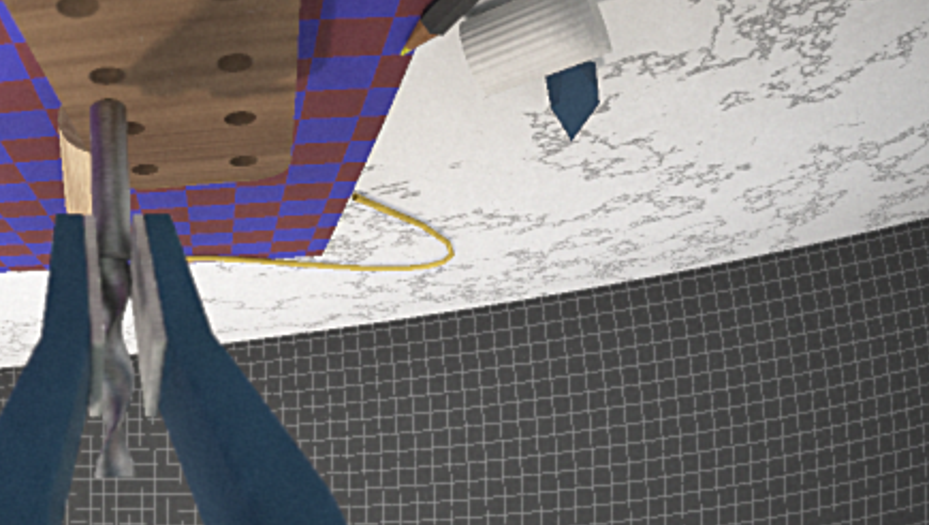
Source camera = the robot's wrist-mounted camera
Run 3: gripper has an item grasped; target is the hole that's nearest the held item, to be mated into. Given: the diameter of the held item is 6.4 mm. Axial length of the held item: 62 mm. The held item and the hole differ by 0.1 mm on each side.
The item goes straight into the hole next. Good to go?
Yes. It's lined up and straight, so push it straight in.
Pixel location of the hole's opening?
(107, 76)
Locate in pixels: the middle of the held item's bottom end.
(107, 105)
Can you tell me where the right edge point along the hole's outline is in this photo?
(125, 75)
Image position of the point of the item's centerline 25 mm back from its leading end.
(111, 244)
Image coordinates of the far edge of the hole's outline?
(107, 84)
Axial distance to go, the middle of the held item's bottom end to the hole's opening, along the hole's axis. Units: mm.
5.8 mm
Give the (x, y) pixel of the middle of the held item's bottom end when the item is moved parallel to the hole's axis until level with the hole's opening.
(107, 76)
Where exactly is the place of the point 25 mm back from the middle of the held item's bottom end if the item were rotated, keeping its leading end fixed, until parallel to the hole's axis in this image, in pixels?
(111, 244)
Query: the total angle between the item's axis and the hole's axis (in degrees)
0°
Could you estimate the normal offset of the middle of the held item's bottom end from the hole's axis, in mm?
0.0 mm
